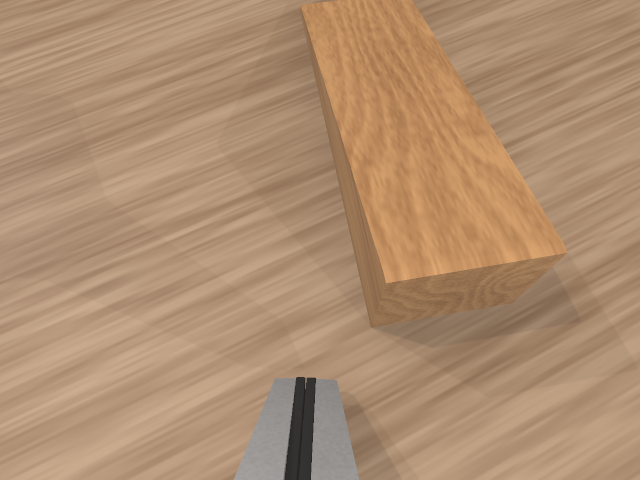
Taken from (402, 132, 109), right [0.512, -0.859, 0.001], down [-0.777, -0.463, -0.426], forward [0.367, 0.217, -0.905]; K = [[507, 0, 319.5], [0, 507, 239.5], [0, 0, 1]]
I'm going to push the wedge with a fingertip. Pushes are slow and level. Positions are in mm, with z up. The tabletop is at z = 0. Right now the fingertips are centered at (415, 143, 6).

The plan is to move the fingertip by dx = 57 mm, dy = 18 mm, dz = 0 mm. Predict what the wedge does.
It slides along with almost no turn.
